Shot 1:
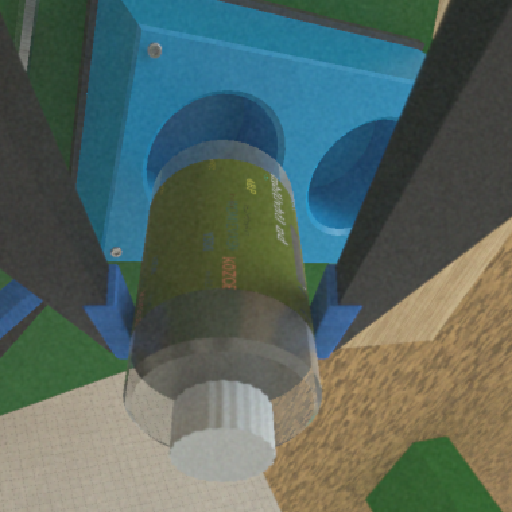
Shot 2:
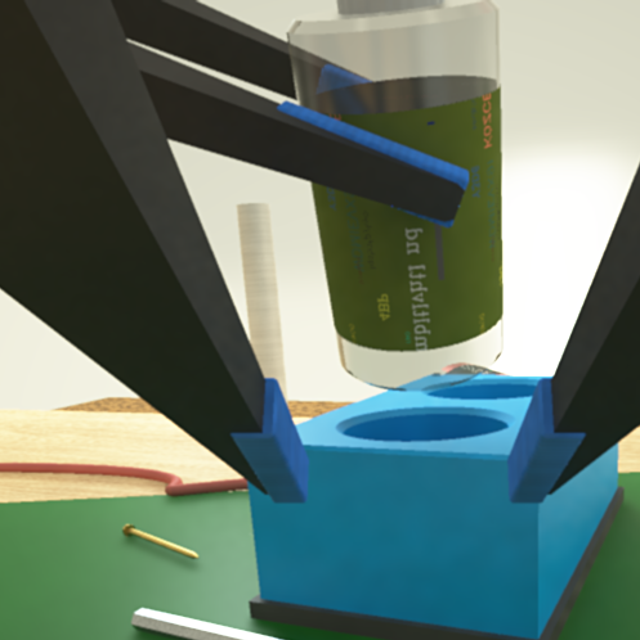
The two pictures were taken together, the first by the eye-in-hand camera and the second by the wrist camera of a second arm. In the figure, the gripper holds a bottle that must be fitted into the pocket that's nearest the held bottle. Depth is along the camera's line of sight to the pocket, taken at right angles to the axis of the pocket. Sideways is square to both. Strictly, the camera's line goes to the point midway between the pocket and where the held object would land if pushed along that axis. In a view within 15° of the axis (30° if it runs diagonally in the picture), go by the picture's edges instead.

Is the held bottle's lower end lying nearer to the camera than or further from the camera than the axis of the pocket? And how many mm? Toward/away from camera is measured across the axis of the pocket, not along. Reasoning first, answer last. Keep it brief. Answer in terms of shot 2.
Shot 2: leading end at [422, 354], pocket at [425, 422]
Shot 1: leading end at [222, 203], pocket at [216, 167]
Let g be the gap along the axis, d the offset away from shot 2's camera, and s the offset to the right in shot 2
s ≈ -0.1 mm
In shot 2 it looks 18.8 mm out along the axis: 0.98 g + 0.19 d = 18.8
In shot 1 it looks -4.7 mm across the axis (right is positive): 0.91 d - 0.41 s = -4.7
Solving: g = 20.2 mm, d = -5.2 mm
Answer: Nearer, 5.2 mm
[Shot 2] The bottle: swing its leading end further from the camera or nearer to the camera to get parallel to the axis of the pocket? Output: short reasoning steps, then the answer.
If it were straight, the bottle would be seen about 84° from end-on
It's seen about 64° from end-on
Its back end leans 84 - 64 = 20° nearer to the camera, so its leading end points further from the camera
Answer: Nearer
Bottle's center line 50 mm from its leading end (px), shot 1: [222, 313]
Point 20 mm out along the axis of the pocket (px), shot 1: [237, 198]
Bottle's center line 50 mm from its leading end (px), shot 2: [405, 163]
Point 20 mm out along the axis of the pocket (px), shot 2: [422, 353]
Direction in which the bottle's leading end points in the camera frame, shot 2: [0.09, 0.80, 0.60]
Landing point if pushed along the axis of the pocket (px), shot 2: [424, 425]
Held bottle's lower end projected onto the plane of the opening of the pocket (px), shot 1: [202, 170]
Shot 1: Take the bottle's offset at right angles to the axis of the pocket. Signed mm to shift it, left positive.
-4.7 mm
